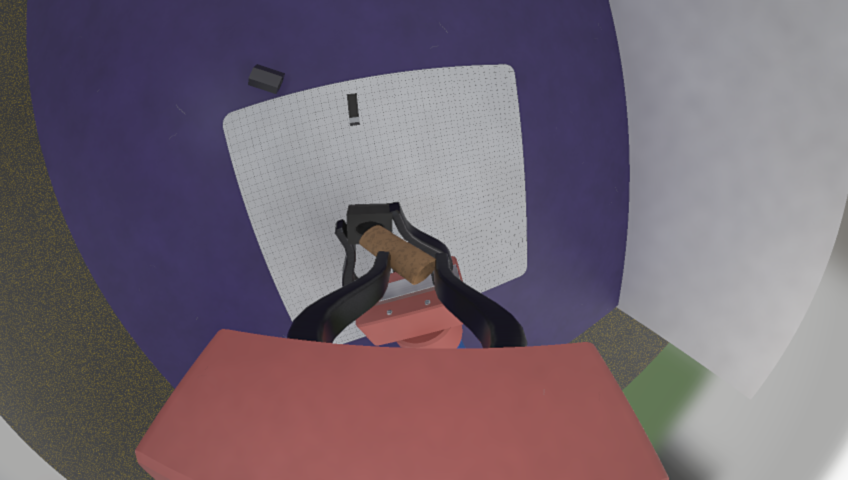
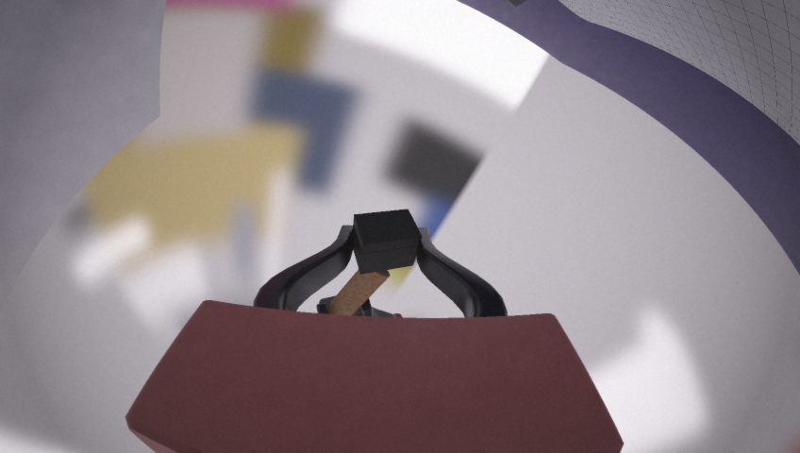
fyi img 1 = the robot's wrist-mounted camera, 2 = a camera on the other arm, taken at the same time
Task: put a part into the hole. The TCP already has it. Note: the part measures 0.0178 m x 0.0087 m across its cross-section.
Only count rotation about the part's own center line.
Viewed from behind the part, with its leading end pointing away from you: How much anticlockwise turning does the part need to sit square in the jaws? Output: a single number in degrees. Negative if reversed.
-26.8
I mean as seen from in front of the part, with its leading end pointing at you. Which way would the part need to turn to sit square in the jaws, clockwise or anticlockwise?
anticlockwise
